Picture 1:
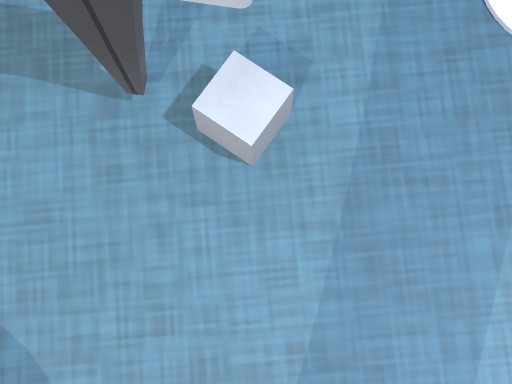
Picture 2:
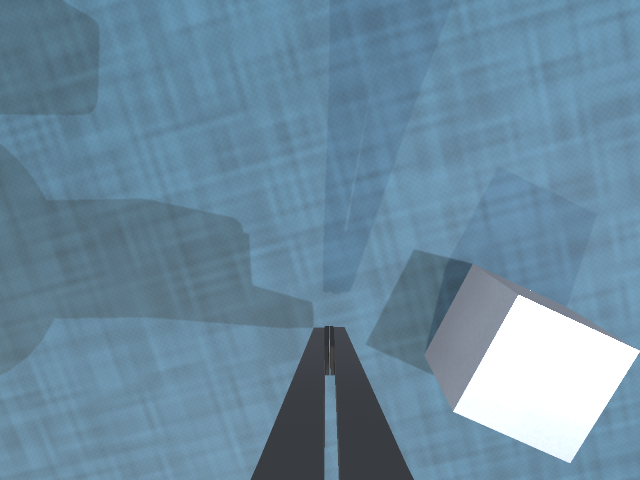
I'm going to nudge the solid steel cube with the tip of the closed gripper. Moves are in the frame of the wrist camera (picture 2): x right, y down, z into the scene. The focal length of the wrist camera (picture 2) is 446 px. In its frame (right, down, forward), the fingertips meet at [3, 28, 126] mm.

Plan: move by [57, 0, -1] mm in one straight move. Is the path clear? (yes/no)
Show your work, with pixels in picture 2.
Path of the gripper's tip: [329, 338] to [532, 338]
Height above the table: 14 mm to 15 mm
After 28 mm, a finger hits the solid steel cube at [470, 385].
Answer: no
